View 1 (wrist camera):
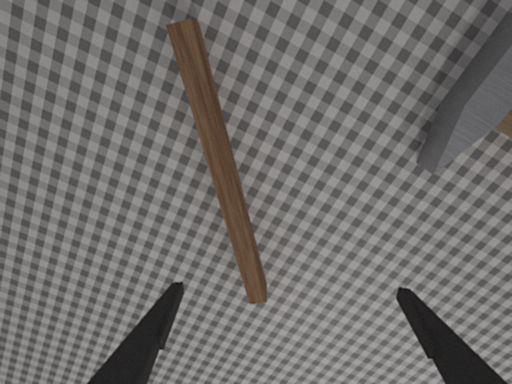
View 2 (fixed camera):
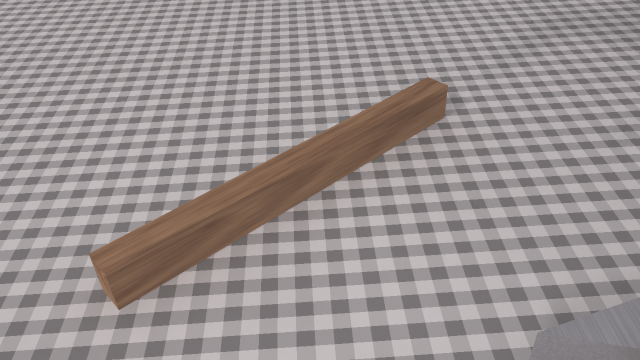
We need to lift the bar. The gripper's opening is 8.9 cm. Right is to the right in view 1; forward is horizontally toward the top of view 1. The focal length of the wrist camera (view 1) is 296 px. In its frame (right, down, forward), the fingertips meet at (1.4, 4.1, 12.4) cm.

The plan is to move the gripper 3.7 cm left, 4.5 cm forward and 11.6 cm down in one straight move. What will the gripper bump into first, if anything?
Nothing

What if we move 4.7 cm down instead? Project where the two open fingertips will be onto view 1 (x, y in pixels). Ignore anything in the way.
(205, 229) and (363, 232)

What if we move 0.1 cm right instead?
(185, 286) and (398, 292)

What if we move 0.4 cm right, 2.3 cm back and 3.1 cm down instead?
(209, 280) and (373, 284)

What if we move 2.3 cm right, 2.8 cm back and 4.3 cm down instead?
(245, 274) and (398, 277)
